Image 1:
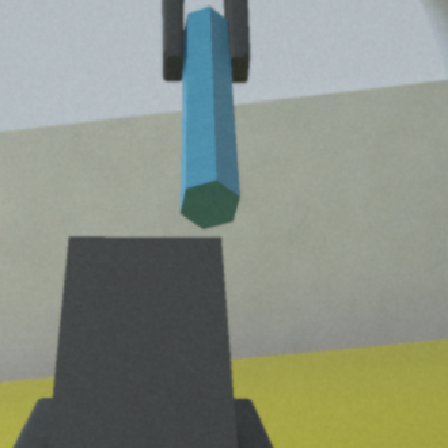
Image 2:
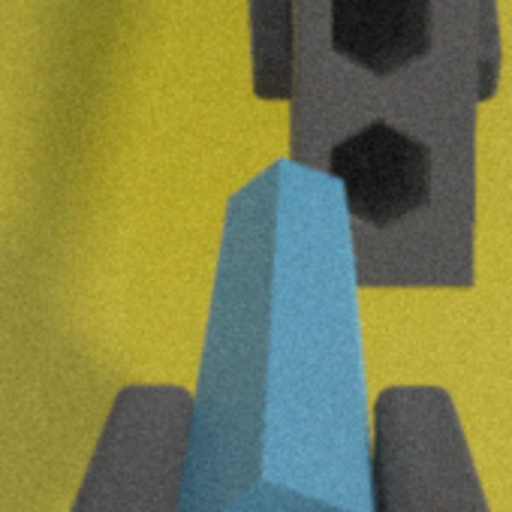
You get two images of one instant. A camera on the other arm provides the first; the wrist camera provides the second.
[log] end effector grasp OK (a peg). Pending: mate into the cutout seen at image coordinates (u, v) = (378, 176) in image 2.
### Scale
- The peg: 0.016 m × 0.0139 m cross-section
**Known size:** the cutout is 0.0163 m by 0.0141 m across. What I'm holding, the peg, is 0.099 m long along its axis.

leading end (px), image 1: [209, 205]
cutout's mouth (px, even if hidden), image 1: [151, 373]
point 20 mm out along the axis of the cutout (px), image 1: [152, 301]
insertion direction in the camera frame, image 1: [0.00, 0.74, -0.68]
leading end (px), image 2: [290, 221]
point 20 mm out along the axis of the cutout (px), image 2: [388, 196]
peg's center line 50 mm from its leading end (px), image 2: [286, 354]
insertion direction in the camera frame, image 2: [-0.05, -0.09, 0.99]
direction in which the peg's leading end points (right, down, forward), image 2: [-0.01, -0.18, 0.98]
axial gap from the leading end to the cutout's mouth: 50.7 mm
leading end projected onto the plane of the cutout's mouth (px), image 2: [281, 165]
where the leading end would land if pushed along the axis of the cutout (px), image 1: [220, 369]
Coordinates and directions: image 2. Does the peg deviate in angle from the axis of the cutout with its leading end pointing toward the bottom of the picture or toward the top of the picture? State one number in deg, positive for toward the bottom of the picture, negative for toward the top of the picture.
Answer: -5
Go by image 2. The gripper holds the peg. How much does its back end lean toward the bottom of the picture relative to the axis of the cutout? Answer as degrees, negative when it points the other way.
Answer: +5
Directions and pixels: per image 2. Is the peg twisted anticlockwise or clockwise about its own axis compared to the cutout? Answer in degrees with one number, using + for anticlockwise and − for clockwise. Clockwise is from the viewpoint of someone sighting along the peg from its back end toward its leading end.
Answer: +9
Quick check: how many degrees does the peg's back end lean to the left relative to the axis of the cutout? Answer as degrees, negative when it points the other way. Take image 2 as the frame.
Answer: +2
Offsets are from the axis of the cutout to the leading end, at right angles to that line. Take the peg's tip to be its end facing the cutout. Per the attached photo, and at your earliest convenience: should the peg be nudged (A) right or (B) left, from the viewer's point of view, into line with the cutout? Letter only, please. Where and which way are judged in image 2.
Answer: A
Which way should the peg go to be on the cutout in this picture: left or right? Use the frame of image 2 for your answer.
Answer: right
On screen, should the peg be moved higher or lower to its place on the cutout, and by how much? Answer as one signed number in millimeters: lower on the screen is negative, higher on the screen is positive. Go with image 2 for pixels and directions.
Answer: -1.6 mm
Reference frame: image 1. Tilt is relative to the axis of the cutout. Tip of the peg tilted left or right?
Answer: Left
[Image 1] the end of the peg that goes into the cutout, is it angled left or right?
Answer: left
